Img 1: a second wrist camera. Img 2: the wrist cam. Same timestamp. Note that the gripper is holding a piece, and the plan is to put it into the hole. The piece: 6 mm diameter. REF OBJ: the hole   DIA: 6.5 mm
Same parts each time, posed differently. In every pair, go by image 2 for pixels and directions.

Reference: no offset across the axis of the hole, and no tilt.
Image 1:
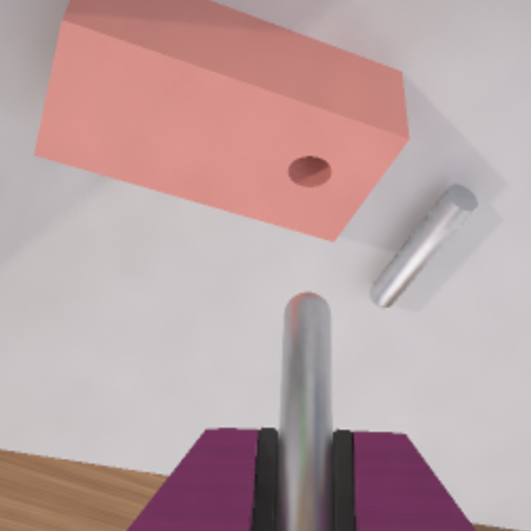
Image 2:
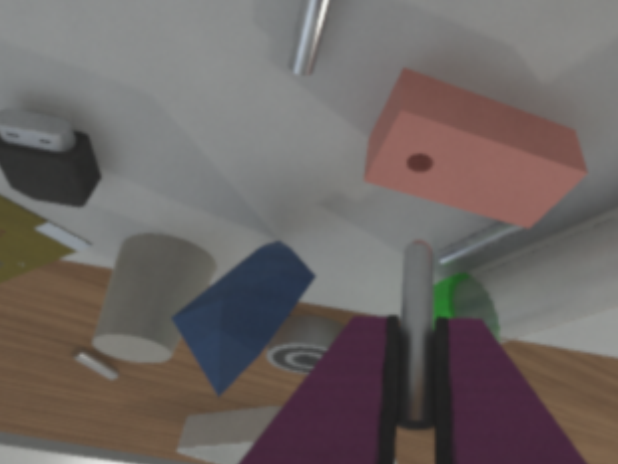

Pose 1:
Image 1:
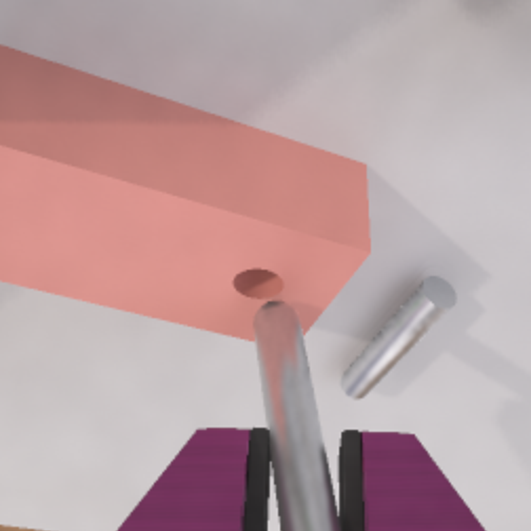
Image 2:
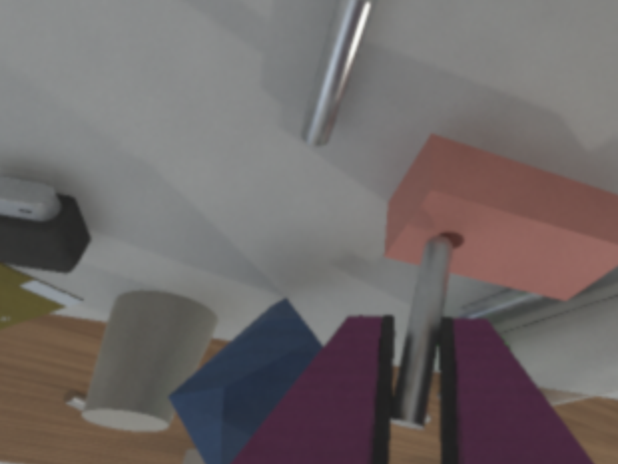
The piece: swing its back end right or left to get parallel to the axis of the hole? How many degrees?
10° right
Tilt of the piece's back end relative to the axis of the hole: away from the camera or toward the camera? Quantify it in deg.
6° away
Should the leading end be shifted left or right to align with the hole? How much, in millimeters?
1.8 mm right
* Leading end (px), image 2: (440, 237)
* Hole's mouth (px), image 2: (449, 240)
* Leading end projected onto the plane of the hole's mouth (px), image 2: (440, 232)
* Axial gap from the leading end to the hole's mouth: 1.3 mm

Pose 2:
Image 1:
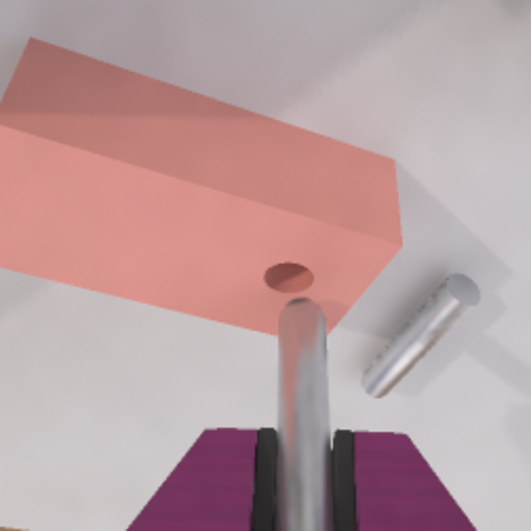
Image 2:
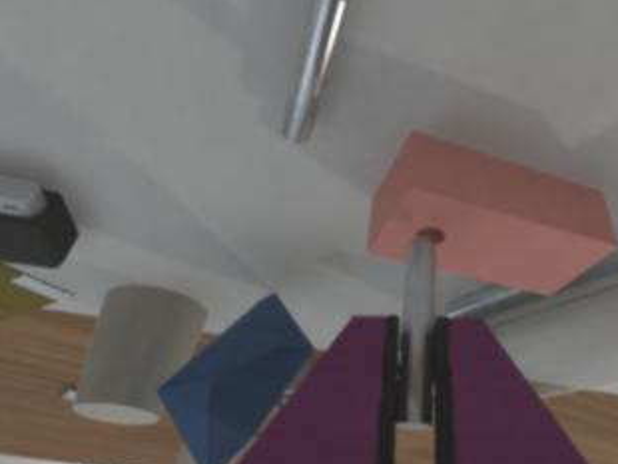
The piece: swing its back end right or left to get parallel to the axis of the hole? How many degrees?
2° right
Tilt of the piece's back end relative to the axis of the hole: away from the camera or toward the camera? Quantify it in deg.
4° away
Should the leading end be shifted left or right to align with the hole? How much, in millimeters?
1.7 mm right
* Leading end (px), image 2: (422, 237)
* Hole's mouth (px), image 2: (430, 236)
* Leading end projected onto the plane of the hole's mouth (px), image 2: (422, 229)
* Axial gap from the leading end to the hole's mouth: 2.0 mm
